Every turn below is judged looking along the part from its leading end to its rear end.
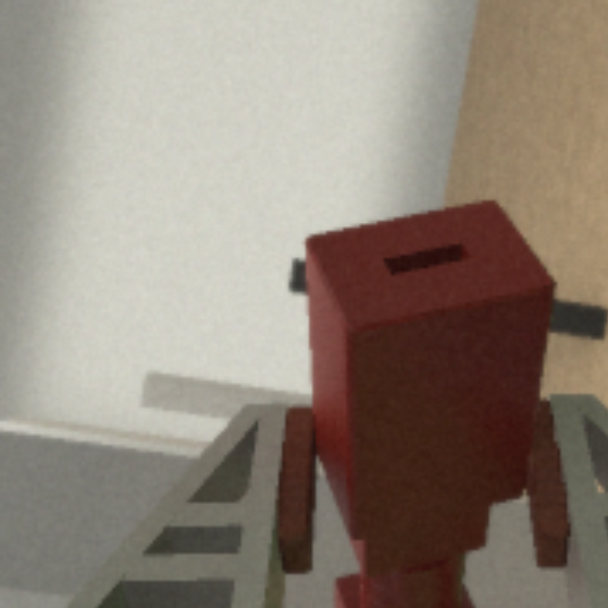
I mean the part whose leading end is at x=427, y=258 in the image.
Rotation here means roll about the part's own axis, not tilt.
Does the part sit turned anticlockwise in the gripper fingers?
yes
